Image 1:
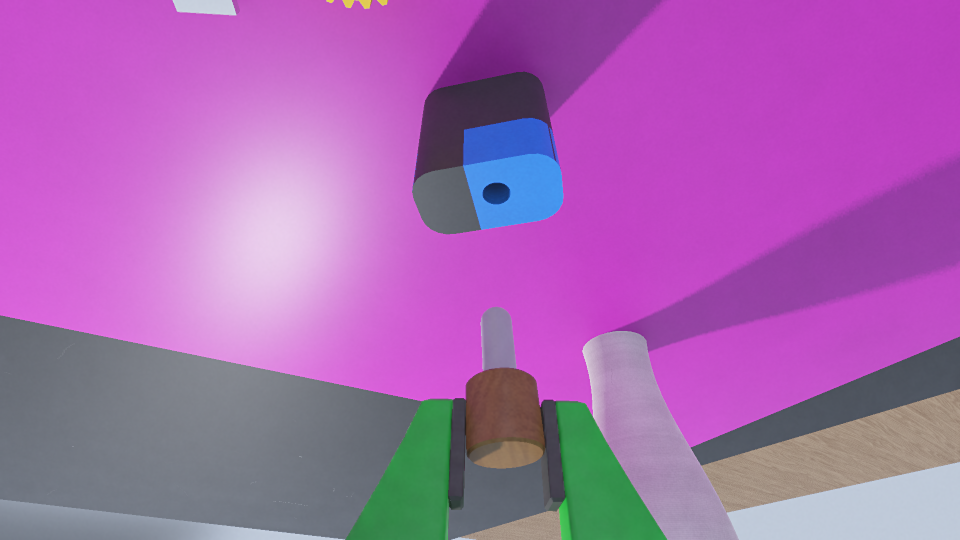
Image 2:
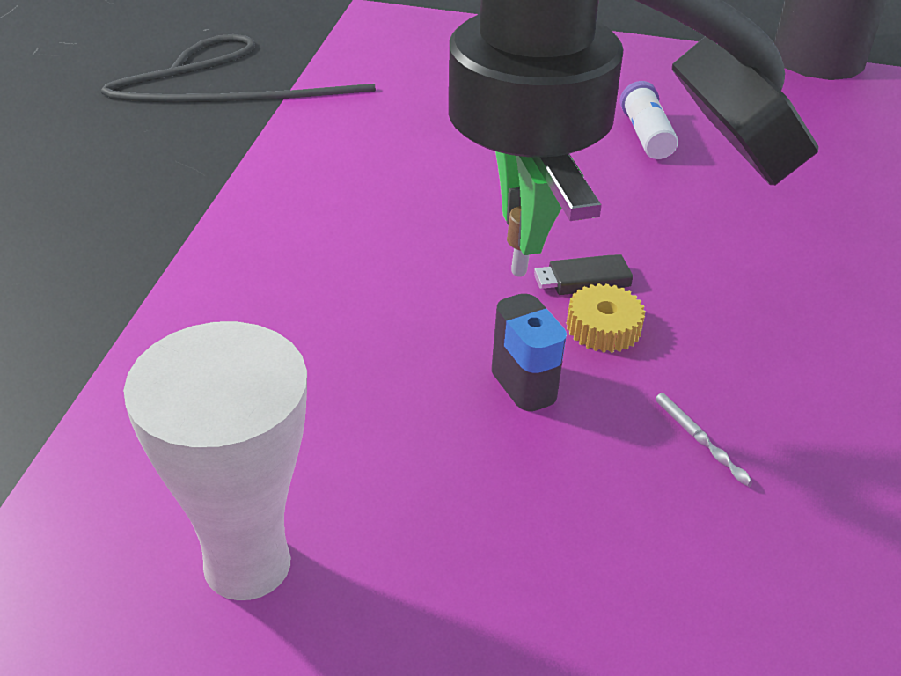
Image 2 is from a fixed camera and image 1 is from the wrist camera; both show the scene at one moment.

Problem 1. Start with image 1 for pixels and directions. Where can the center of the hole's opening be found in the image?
[496, 193]
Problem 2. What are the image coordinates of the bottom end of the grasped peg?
[495, 309]
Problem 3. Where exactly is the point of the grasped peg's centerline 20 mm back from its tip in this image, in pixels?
[501, 393]
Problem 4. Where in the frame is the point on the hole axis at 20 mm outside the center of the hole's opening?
[499, 253]
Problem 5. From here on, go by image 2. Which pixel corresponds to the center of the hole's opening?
[535, 322]
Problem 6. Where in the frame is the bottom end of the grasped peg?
[518, 275]
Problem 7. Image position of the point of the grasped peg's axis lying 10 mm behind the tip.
[521, 256]
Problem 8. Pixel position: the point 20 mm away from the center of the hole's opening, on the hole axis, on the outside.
[539, 287]
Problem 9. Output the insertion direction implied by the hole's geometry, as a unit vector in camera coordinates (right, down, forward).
[-0.04, 0.74, 0.67]
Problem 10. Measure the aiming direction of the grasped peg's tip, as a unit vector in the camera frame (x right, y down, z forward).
[-0.06, 0.73, 0.68]
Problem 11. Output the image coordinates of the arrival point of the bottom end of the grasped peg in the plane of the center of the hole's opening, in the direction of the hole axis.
[513, 324]
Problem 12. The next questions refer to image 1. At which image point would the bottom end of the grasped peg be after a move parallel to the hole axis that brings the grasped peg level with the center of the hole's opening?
[491, 223]
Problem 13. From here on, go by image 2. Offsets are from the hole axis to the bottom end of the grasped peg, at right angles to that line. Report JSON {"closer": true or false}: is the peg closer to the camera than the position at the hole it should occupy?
{"closer": true}
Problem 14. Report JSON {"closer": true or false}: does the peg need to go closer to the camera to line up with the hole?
{"closer": false}
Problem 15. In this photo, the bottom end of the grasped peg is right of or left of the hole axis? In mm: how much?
9.5 mm left
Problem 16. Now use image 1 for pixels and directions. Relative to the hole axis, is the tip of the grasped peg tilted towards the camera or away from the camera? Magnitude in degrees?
1.1 degrees away
